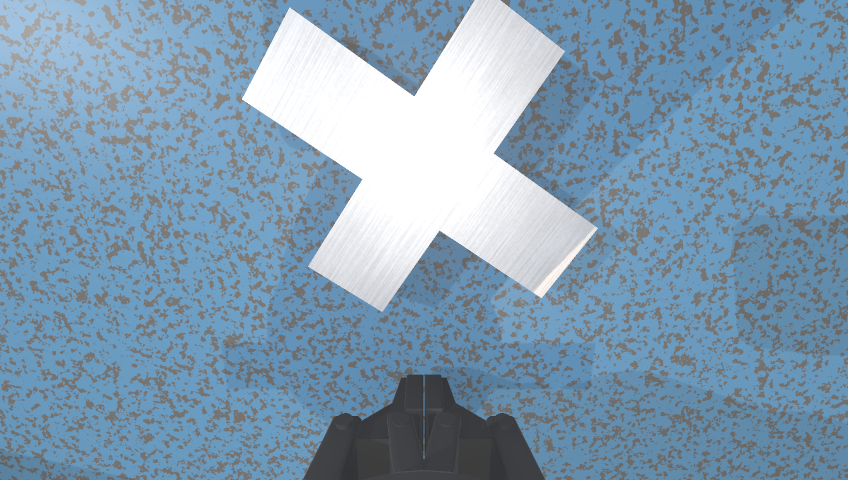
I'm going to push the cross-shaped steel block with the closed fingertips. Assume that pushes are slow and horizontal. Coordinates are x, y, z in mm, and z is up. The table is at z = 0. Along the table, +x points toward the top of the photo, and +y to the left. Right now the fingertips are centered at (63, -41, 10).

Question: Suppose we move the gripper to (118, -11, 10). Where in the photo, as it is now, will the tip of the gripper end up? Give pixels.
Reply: (324, 241)

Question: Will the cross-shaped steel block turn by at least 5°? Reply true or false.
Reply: true
